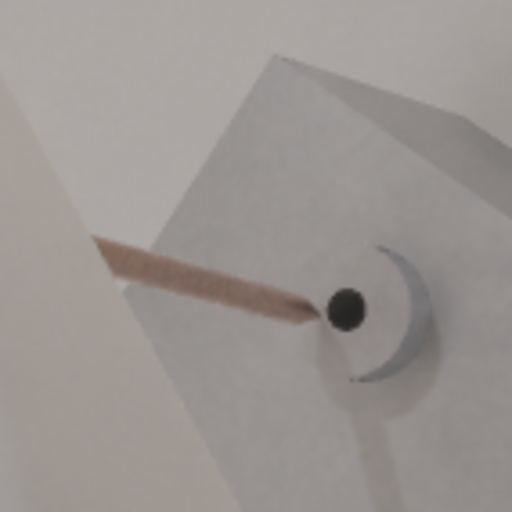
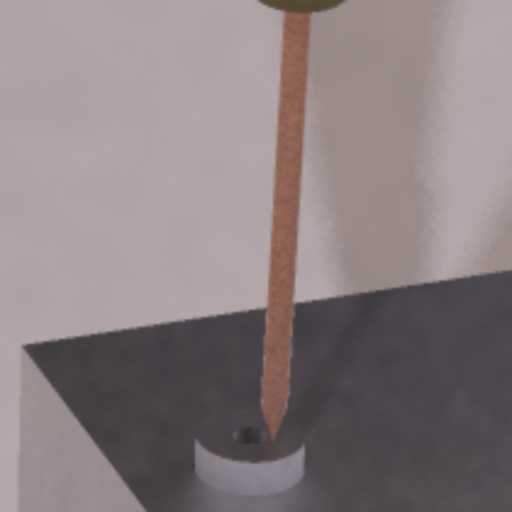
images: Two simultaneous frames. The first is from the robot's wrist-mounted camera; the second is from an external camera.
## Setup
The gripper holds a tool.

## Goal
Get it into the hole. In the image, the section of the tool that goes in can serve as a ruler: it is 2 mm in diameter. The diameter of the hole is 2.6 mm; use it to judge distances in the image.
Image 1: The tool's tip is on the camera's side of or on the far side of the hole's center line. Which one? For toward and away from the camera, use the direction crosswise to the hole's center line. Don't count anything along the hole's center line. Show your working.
Image 1: tip at x=319, y=316, hole at x=346, y=309
Image 2: tip at x=272, y=438, hole at x=250, y=435
Let g be the gap along the axis, d the offset away from image 1's camera, and s the offset downward in image 1
s ≈ 0.7 mm
In image 1 it looks 1.5 mm out along the axis: 0.45 g + 0.89 d = 1.5
In image 2 it looks -0.1 mm out along the axis: 0.87 g - 0.33 d + 0.36 s = -0.1
Solving: g = 0.2 mm, d = 1.6 mm
Final answer: far side

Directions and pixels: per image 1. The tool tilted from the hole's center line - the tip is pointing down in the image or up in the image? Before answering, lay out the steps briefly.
Tip at x=319, y=316
20 mm back along its center line: x=138, y=266
If it were straight, that would be at x=150, y=284
The difference has a component of 15.9 px up in the image
At about 18.39 px/mm, that's 15.9 / 18.39 = 0.9 mm
Its rear end leans asin(0.9 / 20) = 3° that way, so its tip points down in the image
Final answer: down

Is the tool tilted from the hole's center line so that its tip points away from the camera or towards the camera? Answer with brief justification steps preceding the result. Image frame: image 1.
If it were straight, the tool would be seen about 27° from end-on
It's seen about 30° from end-on
Its rear end leans 30 - 27 = 3° away from the camera, so its tip points towards the camera
Final answer: towards
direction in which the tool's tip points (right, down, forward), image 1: [0.66, 0.17, 0.74]
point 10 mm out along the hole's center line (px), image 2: x=256, y=315
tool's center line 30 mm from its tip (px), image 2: x=293, y=80
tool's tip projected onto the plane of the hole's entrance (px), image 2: x=272, y=440
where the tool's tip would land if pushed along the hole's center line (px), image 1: x=320, y=316

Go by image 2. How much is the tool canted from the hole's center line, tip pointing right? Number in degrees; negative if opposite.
0
